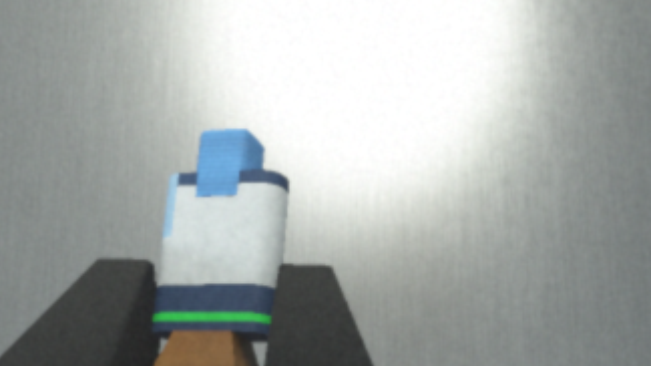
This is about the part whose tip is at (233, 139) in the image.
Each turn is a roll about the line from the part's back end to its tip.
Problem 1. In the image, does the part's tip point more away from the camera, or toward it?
Away

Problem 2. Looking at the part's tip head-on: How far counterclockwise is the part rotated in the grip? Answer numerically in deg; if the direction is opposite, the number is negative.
-17.4
